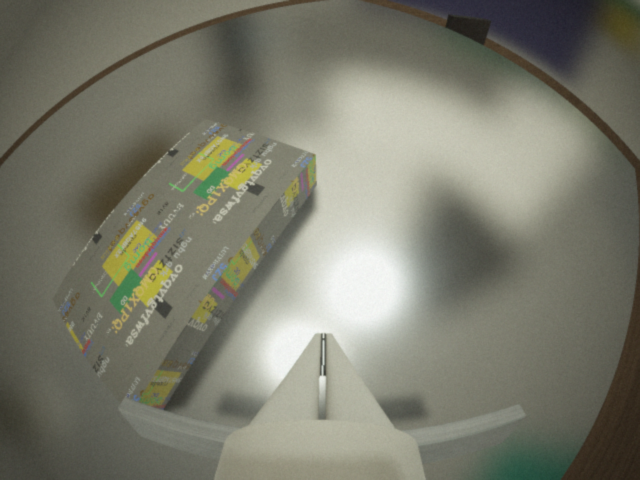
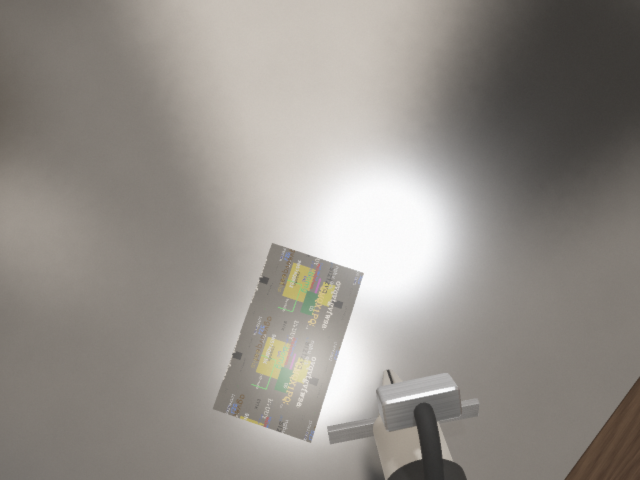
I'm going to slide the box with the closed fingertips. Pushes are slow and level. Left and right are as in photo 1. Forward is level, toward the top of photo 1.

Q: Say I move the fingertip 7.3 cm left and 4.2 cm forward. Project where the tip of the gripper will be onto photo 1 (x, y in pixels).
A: (191, 251)

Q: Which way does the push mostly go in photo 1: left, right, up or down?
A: left

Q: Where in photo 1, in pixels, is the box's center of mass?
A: (172, 240)

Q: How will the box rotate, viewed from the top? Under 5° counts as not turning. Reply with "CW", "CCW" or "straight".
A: straight
